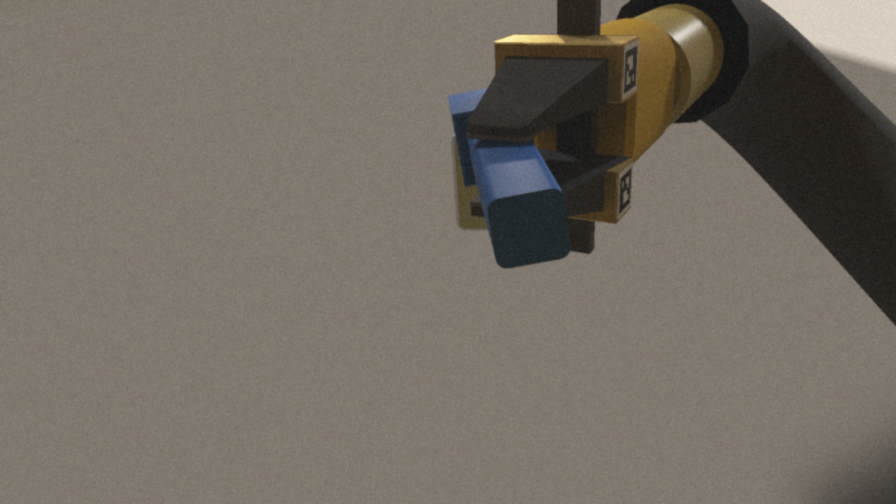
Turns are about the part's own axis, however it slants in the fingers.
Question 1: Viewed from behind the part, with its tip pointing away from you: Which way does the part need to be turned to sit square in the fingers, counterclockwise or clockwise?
Counterclockwise
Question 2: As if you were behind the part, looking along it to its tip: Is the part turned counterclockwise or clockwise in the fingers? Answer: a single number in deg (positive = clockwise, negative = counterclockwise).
+7
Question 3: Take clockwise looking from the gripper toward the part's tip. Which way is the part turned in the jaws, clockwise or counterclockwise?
Clockwise
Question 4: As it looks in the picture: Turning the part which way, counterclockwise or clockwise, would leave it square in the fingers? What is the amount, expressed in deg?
Clockwise, 7°
